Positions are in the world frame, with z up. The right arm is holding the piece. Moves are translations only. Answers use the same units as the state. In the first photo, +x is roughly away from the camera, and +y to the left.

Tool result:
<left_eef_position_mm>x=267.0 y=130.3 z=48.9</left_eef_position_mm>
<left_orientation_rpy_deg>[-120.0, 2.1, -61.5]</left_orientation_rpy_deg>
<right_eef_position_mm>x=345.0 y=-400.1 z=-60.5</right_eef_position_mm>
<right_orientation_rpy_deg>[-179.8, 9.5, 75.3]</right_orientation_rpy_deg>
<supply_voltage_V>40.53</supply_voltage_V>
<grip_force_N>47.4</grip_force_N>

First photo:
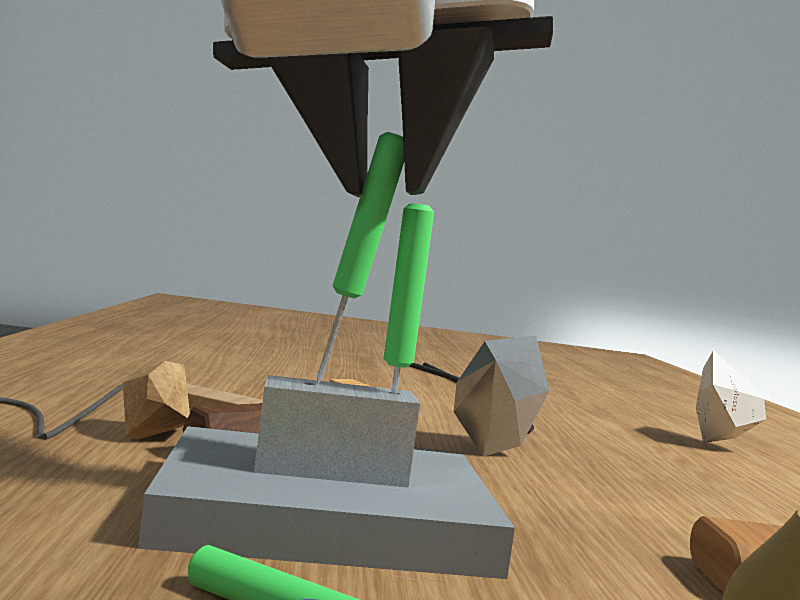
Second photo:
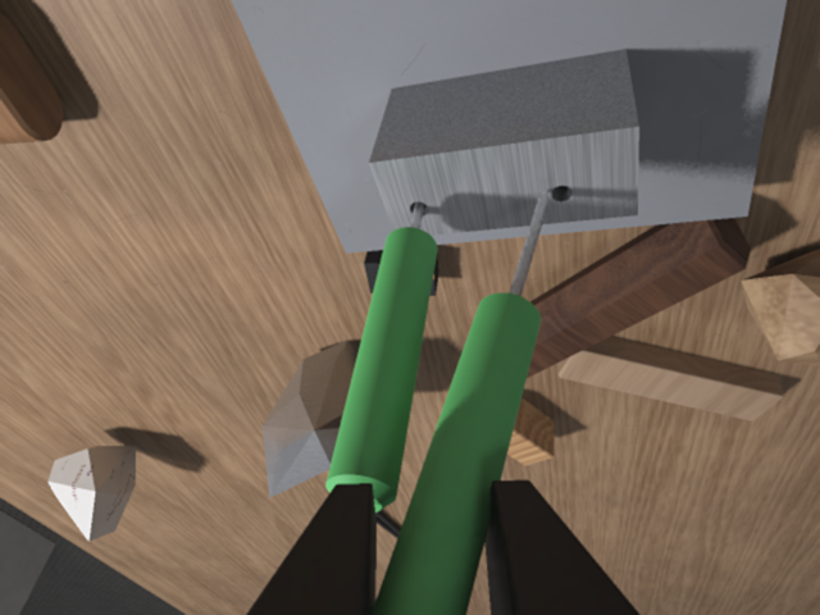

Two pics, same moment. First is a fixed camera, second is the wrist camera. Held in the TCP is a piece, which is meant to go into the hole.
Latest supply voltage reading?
40.53 V
